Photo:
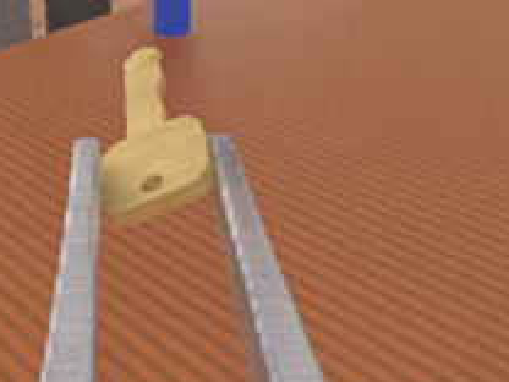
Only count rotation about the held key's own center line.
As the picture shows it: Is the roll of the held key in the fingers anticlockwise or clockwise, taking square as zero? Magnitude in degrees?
26 deg anticlockwise
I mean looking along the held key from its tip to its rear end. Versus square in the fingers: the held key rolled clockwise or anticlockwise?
Clockwise
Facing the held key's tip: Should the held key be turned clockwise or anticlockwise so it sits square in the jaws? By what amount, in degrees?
26 deg anticlockwise
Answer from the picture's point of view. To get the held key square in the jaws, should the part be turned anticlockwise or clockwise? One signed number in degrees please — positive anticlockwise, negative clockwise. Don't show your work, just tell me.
-26
